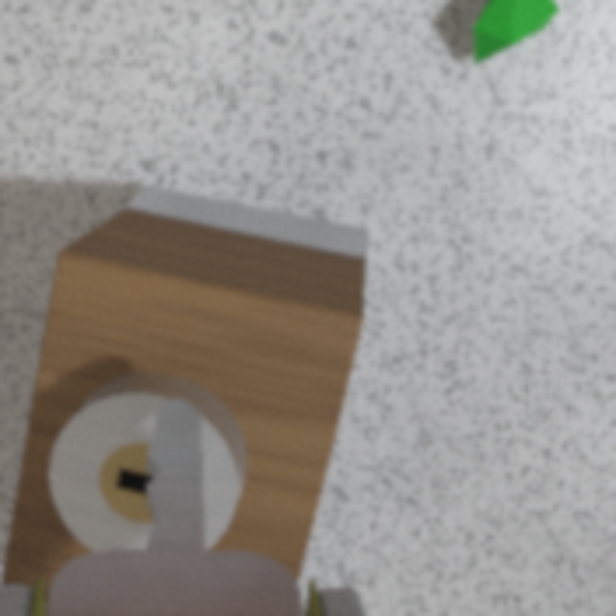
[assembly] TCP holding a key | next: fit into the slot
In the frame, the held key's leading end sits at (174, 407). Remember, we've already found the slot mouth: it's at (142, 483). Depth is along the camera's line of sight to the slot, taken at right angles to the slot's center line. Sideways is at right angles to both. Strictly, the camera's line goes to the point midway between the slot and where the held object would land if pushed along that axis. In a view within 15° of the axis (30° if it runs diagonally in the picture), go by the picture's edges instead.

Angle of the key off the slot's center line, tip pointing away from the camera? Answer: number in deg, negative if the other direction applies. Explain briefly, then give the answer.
Tip at (174, 407)
30 mm back along its center line: (174, 562)
If it were straight, that would be at (127, 489)
The difference has a component of 50.8 px away from the camera
At about 7.93 px/mm, that's 50.8 / 7.93 = 6.4 mm
Its rear end leans asin(6.4 / 30) = 12° that way, so its tip points toward the camera
So: -12
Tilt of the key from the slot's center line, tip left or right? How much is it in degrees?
left, 17°
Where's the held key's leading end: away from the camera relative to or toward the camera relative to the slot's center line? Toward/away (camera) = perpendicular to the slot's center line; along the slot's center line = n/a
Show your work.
Tip at (174, 407), slot at (142, 483)
Gap along the axis ≈ 7.2 mm
Pushed straight in, it lands at (183, 392)
Its miss has a component of 99.9 px toward the camera
Scale that way ≈ 6.43 px/mm
Offset = 99.9 / 6.43 = 15.5 mm
So: toward
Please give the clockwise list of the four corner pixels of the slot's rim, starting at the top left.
(119, 467), (169, 479), (164, 499), (115, 487)
